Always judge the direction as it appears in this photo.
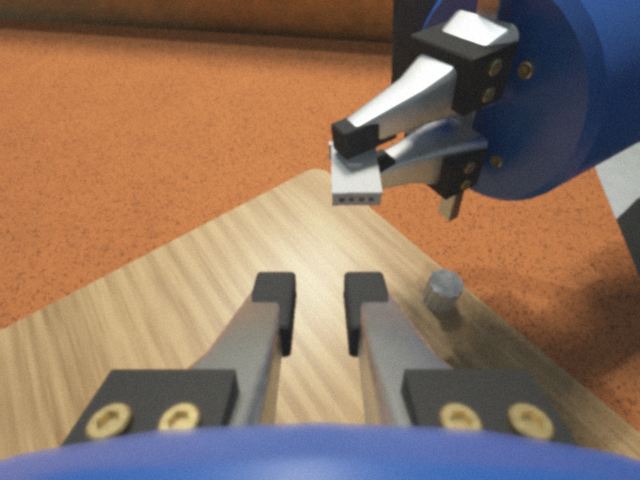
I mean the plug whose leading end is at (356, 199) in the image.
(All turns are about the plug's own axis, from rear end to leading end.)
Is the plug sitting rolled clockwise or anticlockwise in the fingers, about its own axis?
Clockwise

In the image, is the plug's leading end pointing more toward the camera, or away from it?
Toward

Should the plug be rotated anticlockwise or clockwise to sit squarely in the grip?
Anticlockwise
